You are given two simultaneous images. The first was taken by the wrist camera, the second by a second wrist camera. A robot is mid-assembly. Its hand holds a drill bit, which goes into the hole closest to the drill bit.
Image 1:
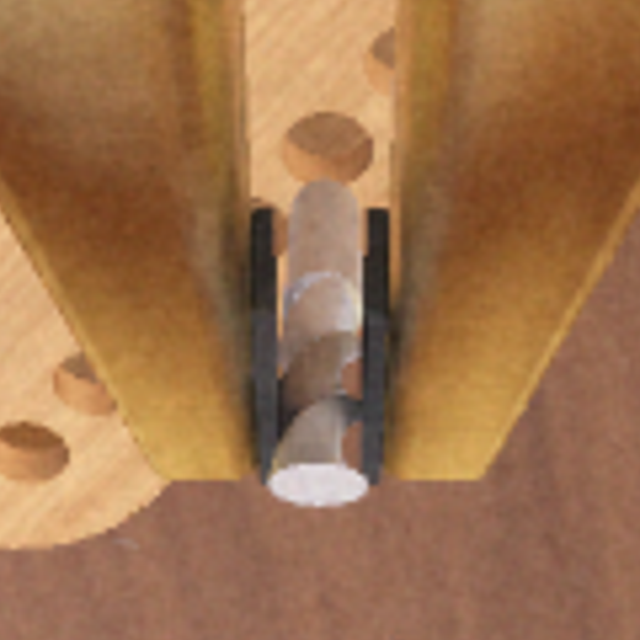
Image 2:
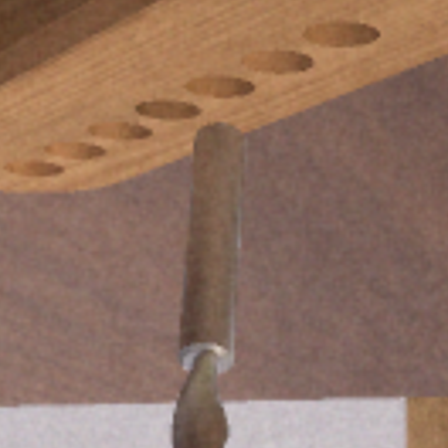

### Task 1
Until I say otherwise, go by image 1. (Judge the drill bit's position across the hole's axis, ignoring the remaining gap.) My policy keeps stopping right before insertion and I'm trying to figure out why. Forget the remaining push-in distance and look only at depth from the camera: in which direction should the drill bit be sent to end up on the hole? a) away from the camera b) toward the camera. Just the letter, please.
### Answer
b
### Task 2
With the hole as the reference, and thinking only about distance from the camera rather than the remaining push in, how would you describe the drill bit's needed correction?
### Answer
Closer to the camera
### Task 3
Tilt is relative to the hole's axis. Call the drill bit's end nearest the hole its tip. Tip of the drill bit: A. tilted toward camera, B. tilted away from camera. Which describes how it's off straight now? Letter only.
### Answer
B
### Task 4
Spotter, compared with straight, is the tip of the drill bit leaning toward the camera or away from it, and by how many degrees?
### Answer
Away from the camera, 25.1°
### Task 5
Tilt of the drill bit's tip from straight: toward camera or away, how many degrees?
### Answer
Away, 25.1°
